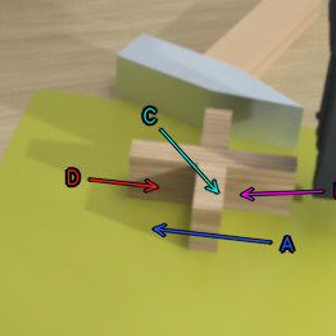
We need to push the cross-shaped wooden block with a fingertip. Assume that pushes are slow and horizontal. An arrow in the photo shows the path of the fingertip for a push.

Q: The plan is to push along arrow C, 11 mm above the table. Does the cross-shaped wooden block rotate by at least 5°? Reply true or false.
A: false
